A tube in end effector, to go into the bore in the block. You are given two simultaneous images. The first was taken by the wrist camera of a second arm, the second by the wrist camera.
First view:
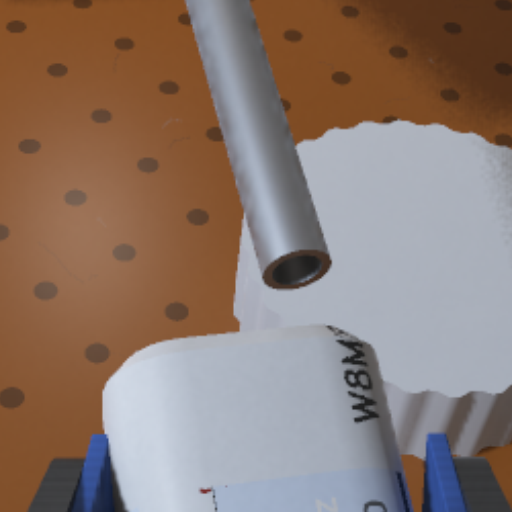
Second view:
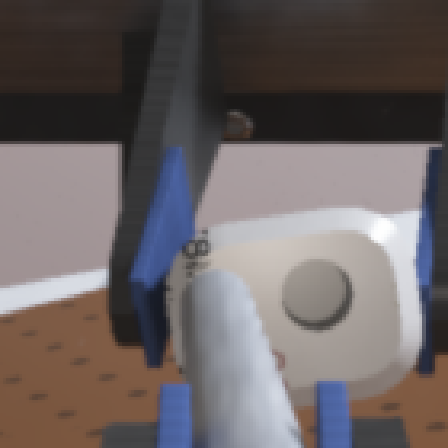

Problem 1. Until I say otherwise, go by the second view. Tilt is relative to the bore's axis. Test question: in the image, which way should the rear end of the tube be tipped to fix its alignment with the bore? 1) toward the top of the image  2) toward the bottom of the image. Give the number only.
1
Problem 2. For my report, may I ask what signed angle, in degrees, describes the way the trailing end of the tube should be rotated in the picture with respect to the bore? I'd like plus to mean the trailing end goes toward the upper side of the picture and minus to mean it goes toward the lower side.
+5°
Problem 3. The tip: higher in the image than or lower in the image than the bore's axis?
lower
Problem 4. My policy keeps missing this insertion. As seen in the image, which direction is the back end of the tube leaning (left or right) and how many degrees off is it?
Right, 3 degrees
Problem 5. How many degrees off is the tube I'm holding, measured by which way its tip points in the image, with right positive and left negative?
-3°
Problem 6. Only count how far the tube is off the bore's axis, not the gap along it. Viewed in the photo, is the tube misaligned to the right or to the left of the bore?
Left
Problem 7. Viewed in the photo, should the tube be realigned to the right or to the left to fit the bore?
Right
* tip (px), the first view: (297, 270)
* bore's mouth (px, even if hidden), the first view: (210, 362)
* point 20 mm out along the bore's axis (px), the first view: (179, 186)
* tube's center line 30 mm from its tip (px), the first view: (232, 51)
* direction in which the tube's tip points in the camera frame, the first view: [0.23, 0.85, -0.47]
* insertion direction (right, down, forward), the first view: [0.17, 0.90, -0.39]
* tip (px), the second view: (216, 305)
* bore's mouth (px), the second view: (317, 294)
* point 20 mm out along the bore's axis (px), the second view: (323, 303)
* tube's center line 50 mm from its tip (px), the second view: (236, 400)
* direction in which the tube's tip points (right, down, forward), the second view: [-0.02, -0.11, 0.99]
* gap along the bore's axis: 8.7 mm
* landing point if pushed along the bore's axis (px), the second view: (218, 301)
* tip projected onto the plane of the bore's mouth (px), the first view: (313, 348)
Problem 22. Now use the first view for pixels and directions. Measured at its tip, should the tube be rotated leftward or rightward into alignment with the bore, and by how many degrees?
Leftward, 4°
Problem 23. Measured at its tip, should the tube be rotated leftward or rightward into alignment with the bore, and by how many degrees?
Leftward, 4°
